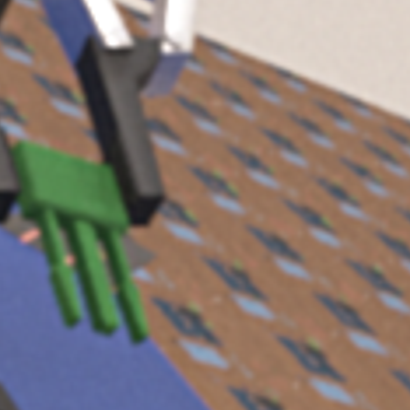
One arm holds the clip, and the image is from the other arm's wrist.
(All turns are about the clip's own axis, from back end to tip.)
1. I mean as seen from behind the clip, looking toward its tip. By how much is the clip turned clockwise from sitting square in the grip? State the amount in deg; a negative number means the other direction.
-18

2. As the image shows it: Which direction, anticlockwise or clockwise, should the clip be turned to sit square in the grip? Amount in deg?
anticlockwise, 18 deg
